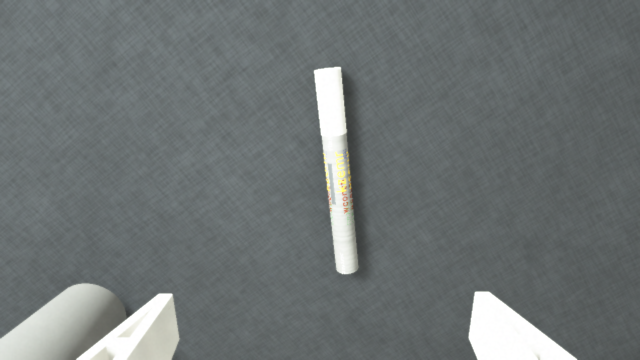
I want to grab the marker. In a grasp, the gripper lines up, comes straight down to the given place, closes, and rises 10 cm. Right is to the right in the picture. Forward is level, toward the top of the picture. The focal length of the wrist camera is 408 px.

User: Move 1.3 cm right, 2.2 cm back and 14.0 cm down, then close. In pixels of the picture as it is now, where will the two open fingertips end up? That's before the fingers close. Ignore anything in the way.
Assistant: (272, 205) and (412, 204)

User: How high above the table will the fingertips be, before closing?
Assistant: 2.2 cm

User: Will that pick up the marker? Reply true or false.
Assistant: false

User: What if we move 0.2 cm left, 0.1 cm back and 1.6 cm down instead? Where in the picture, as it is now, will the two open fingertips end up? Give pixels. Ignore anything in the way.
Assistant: (185, 289) and (447, 287)

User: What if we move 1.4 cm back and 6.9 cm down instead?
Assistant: (228, 247) and (418, 246)

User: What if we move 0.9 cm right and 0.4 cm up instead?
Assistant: (200, 326) and (506, 324)

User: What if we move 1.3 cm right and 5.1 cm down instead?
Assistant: (246, 238) and (460, 237)

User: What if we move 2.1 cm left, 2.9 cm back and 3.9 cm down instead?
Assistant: (166, 314) and (381, 313)

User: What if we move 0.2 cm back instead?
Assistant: (176, 321) and (471, 319)
